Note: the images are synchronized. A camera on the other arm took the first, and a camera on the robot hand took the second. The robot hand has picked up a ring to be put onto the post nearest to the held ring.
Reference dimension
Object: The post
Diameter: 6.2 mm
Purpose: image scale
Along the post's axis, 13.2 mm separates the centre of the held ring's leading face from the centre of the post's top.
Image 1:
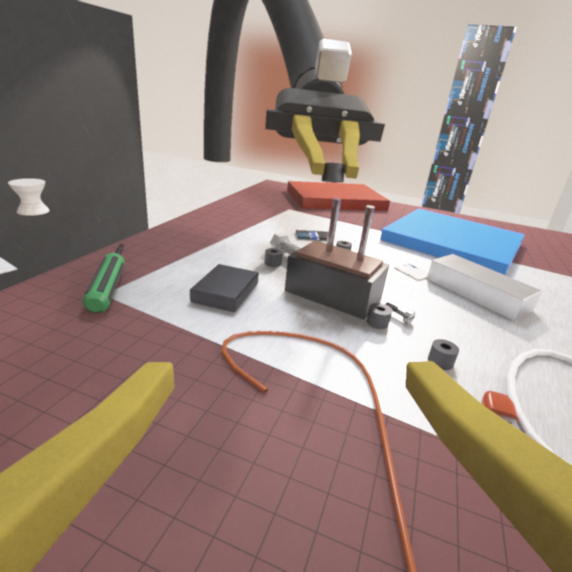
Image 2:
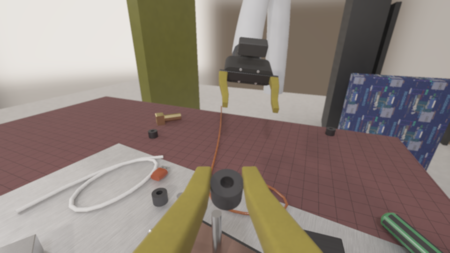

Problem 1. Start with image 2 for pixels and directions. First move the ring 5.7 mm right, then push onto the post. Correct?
No. That move goes the wrong way. Tilt the ring's top 17 degrees to the far side, pivoting on its lower end. Shift the ring 5.7 mm left. Then guide it straight on.
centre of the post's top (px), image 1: (337, 199)
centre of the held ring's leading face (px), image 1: (332, 181)
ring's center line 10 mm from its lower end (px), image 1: (333, 168)
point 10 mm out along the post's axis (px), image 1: (338, 186)
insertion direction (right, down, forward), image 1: [-0.09, 0.88, 0.46]
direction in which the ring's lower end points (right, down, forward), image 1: [-0.06, 0.98, 0.19]
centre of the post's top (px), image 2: (216, 213)
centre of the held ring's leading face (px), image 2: (226, 195)
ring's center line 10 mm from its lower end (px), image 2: (226, 185)
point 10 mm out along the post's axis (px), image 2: (216, 200)
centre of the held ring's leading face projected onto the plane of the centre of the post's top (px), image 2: (226, 213)
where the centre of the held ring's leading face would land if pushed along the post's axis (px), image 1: (330, 198)
